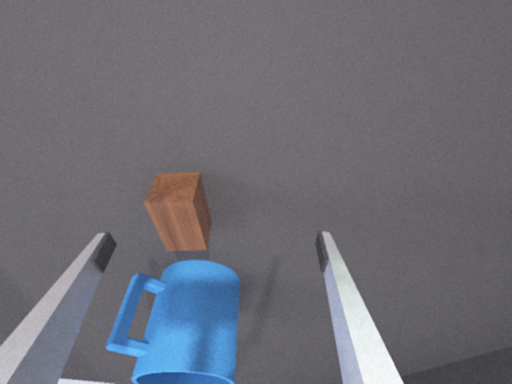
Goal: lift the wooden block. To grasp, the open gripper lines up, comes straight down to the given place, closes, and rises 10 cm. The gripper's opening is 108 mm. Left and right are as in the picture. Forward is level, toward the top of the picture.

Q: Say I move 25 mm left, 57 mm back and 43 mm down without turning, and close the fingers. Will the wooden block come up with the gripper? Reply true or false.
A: false

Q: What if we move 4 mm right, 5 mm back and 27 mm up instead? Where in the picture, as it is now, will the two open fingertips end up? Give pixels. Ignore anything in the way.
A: (102, 291) and (333, 290)

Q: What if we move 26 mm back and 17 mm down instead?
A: (139, 240) and (305, 240)
